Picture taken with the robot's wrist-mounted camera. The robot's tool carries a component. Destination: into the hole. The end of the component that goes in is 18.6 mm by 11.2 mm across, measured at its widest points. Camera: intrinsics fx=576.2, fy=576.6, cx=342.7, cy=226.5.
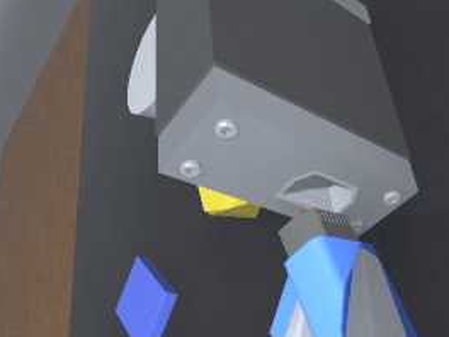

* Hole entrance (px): (321, 193)
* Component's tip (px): (316, 223)
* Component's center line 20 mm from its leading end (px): (345, 288)
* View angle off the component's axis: 62 degrees
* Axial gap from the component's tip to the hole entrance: 8.2 mm
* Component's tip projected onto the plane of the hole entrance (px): (312, 198)
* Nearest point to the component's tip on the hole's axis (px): (326, 218)
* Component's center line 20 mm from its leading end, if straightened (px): (328, 290)

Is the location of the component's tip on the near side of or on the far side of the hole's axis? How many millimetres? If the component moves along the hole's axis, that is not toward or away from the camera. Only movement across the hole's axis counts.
Far side, 1.3 mm

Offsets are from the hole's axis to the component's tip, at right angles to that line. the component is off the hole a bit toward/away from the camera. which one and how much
away, 1.3 mm

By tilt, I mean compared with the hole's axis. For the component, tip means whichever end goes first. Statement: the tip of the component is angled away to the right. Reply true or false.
false

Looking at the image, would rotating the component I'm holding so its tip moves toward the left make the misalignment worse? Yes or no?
Yes

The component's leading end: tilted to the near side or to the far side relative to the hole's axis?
Near side
